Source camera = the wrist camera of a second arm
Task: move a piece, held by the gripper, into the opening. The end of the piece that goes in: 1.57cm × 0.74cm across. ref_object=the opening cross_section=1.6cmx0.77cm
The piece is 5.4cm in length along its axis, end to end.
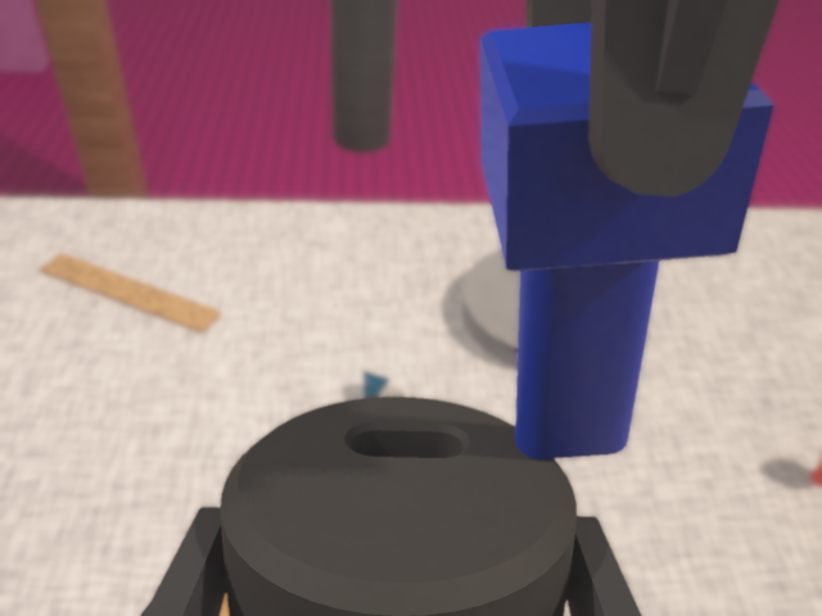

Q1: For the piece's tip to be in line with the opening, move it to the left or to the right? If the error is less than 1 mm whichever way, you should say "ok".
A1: Left

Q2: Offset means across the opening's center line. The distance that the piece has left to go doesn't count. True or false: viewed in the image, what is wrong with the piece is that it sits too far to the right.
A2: True

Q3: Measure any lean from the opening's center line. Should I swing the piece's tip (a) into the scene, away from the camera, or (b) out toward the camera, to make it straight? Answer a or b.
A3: b

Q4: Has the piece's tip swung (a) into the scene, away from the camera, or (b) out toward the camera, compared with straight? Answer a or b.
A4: a

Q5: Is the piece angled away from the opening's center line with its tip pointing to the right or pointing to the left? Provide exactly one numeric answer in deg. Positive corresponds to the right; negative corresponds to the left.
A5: 3.1

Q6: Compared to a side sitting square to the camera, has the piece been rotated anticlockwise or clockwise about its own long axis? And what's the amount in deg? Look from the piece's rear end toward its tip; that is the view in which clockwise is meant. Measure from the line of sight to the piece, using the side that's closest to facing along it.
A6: Anticlockwise, 15.7°
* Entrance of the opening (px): [407, 439]
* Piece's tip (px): [571, 438]
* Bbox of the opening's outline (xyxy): [351, 424, 463, 454]
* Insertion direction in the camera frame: [-0.03, 0.93, 0.36]
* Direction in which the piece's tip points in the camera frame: [0.07, 0.78, 0.62]
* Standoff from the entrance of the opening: 0.0017 m
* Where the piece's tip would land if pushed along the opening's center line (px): [569, 448]
